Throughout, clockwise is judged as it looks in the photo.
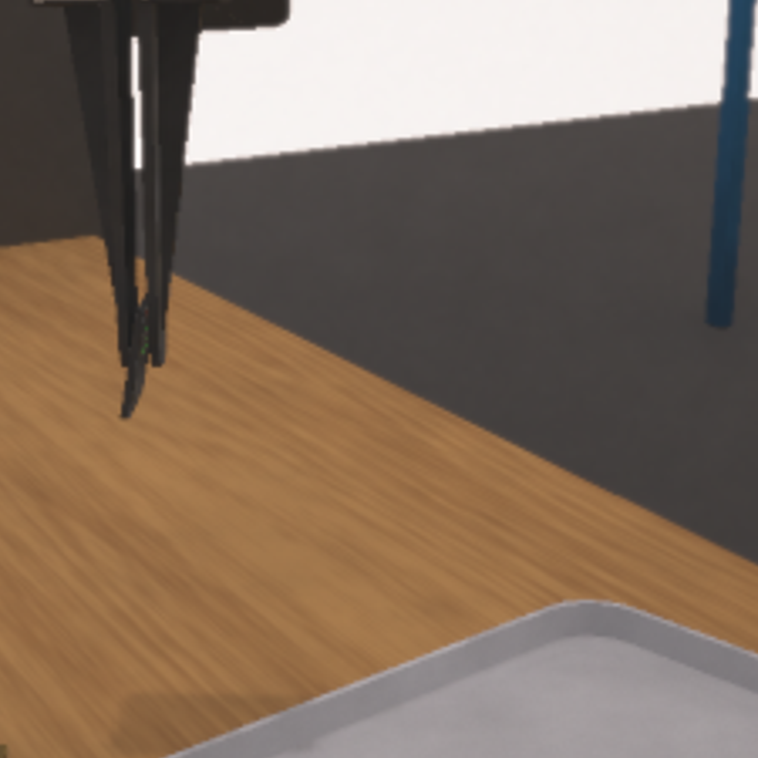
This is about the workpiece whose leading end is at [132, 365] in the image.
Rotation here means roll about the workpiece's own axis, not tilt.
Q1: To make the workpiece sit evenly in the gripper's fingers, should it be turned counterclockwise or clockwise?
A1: counterclockwise

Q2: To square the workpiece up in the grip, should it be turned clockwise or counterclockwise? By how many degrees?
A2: counterclockwise, 10°
